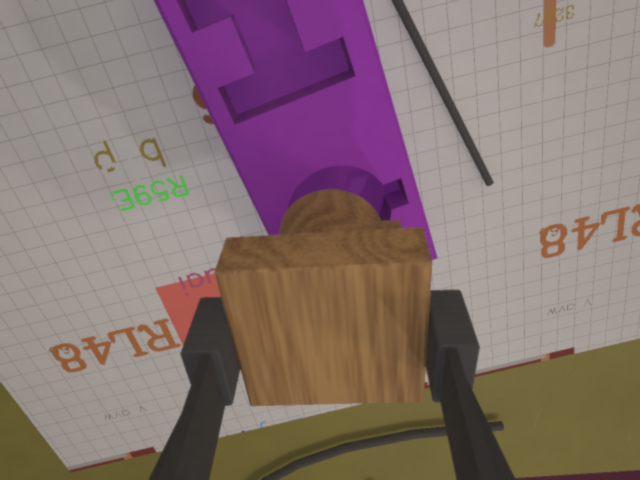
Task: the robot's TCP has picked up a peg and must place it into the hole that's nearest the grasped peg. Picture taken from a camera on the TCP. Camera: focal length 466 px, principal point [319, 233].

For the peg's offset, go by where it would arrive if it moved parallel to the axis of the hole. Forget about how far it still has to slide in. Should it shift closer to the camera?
Yes

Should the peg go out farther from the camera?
No

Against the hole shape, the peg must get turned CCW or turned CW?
CCW

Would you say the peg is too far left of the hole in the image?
Yes

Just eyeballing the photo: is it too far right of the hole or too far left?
It's too far left.

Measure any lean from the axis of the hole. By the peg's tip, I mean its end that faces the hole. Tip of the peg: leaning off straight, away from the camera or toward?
Toward

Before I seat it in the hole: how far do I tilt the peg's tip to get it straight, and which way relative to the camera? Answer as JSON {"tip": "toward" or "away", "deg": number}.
{"tip": "away", "deg": 4}

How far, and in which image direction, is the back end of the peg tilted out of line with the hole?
8° to the left

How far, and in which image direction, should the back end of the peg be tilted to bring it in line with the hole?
8° to the right
